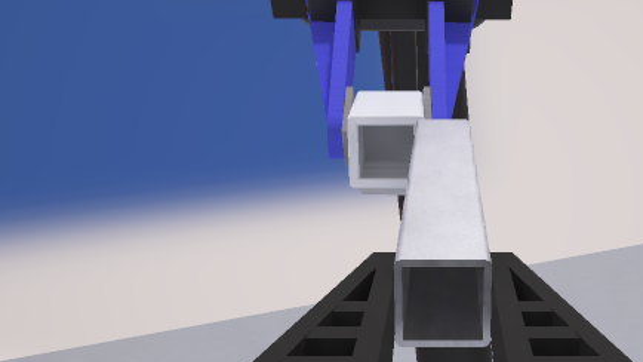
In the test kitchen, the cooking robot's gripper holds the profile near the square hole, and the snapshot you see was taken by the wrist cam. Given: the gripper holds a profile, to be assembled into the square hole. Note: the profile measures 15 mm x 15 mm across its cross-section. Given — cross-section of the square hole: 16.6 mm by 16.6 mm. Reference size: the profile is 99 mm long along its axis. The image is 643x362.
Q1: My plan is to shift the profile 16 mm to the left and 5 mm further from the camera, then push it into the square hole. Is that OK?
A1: Not yet. Tilt the profile's tail end 2 deg to the right, pivoting on its tip. Then make that move, and push it straight in.

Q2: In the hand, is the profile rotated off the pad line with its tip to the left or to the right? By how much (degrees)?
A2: 0 deg

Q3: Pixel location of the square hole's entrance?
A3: (386, 152)

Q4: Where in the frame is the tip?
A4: (442, 145)

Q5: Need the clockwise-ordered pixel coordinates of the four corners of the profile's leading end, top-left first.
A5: (416, 119), (469, 119), (469, 170), (416, 170)

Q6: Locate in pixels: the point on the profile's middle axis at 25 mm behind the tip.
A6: (442, 170)

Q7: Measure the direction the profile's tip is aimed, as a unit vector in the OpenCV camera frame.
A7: [-0.01, -0.32, 0.95]

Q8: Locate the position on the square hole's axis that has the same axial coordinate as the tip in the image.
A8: (385, 161)

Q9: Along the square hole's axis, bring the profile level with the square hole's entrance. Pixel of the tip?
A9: (441, 137)

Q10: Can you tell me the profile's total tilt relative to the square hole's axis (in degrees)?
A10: 3
